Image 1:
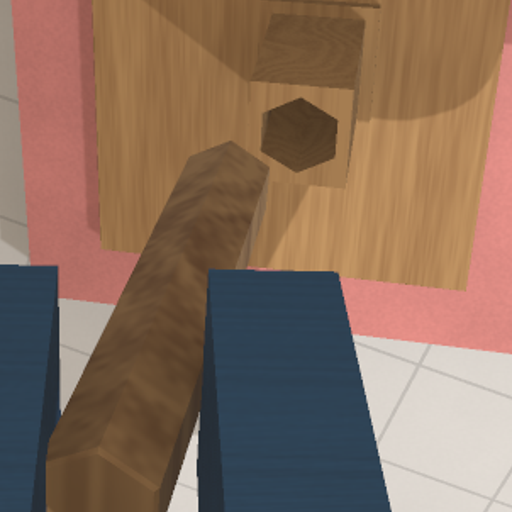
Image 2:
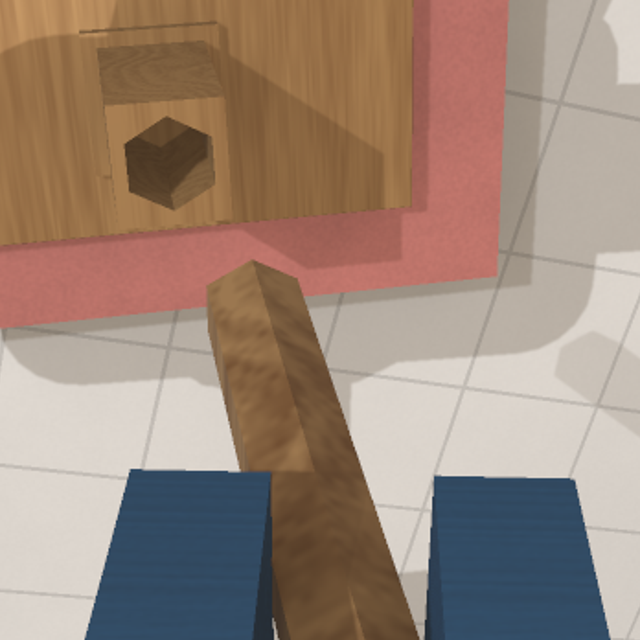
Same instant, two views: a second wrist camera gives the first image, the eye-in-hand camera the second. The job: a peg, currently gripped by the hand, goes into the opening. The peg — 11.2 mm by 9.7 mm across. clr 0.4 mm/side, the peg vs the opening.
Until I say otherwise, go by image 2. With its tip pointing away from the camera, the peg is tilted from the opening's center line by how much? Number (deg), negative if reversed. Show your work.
Tip at [251, 302]
30 mm back along its center line: [302, 482]
If it were straight, that would be at [297, 453]
The difference has a component of 30.3 px away from the camera
At about 9.21 px/mm, that's 30.3 / 9.21 = 3.3 mm
Its rear end leans asin(3.3 / 30) = 6° that way, so its tip points towards the camera
Answer: -6
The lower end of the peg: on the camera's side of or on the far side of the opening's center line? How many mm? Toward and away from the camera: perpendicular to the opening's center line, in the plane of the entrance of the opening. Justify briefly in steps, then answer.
Image 2: tip at [251, 302], opening at [170, 164]
Image 1: tip at [228, 181], opening at [298, 135]
Let g be the gap along the axis, d the offset away from image 2's camera, and s the offset to the right in image 2
s ≈ 4.8 mm
In image 2 it looks 16.0 mm out along the axis: 0.36 g + 0.93 d - 0.04 s = 16.0
In image 1 it looks 7.2 mm out along the axis: 0.49 g - 0.83 d + 0.27 s = 7.2
Solving: g = 25.1 mm, d = 7.7 mm
Answer: Far side, 7.7 mm
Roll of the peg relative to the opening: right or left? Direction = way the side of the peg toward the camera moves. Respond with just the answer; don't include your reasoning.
Right
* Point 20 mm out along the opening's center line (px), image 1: [280, 212]
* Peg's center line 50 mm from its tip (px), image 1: [129, 423]
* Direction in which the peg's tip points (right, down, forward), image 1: [0.23, -0.42, 0.88]
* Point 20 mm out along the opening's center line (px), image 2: [186, 231]
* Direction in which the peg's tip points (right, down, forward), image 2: [-0.21, -0.59, 0.78]
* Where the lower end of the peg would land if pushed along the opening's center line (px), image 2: [224, 211]
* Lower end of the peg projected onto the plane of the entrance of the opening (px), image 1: [257, 88]
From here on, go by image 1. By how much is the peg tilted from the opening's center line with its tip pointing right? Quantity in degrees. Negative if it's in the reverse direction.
2
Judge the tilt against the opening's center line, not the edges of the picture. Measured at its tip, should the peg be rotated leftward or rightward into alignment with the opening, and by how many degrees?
Leftward, 2°
